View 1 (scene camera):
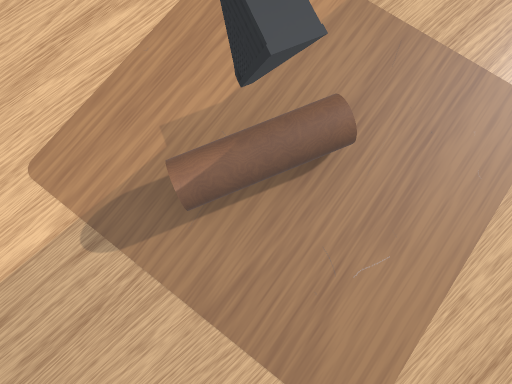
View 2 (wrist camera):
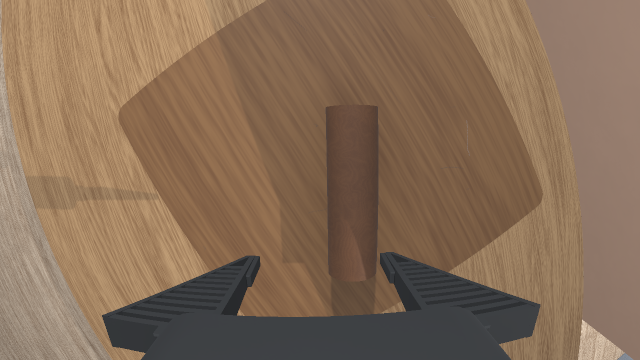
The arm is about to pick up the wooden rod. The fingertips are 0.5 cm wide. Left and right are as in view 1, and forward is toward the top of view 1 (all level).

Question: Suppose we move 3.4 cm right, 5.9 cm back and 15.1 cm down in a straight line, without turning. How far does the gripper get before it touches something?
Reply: About 10.0 cm
